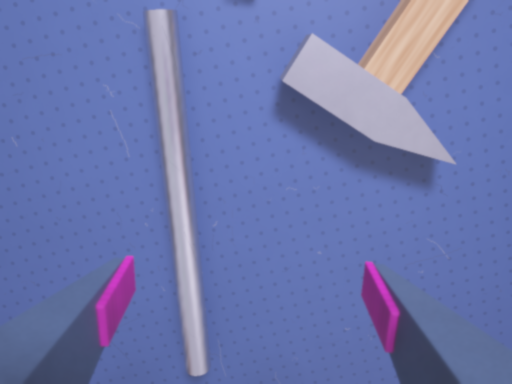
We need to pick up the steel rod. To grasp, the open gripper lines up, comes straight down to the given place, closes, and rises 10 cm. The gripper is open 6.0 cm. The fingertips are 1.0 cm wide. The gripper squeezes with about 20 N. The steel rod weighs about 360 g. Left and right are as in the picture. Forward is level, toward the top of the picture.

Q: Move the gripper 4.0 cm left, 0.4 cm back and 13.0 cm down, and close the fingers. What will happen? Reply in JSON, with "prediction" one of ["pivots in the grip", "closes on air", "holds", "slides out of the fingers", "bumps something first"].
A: {"prediction": "holds"}
